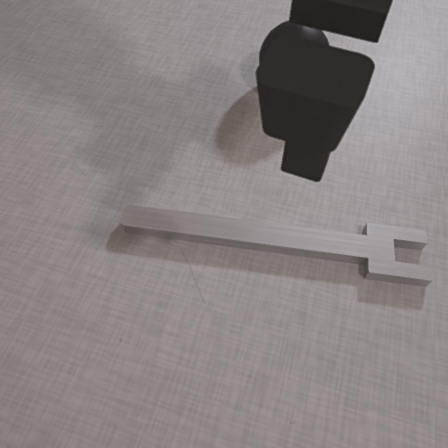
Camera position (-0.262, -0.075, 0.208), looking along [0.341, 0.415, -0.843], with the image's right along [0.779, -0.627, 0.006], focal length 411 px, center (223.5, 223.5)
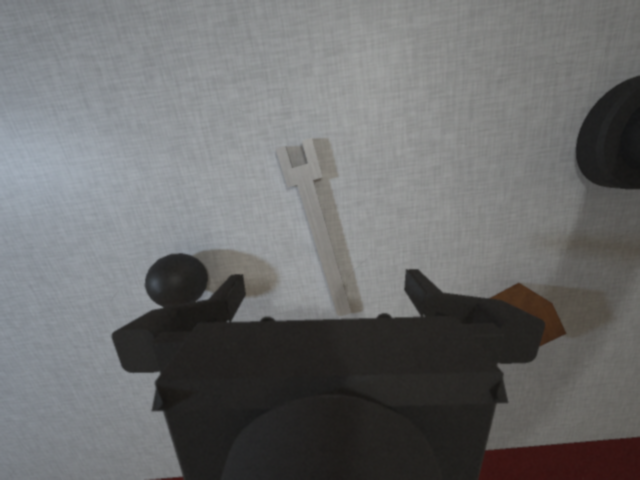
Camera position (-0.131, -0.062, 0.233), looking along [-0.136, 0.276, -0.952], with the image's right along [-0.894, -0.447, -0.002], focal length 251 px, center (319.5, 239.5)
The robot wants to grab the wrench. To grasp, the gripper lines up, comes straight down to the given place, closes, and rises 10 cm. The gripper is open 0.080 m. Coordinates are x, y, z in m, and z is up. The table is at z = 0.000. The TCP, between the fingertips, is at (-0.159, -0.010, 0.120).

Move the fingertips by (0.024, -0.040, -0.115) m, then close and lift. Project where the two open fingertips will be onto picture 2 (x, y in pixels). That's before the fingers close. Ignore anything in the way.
(273, 175) and (364, 172)

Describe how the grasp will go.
It's held firmly, and lifts cleanly.
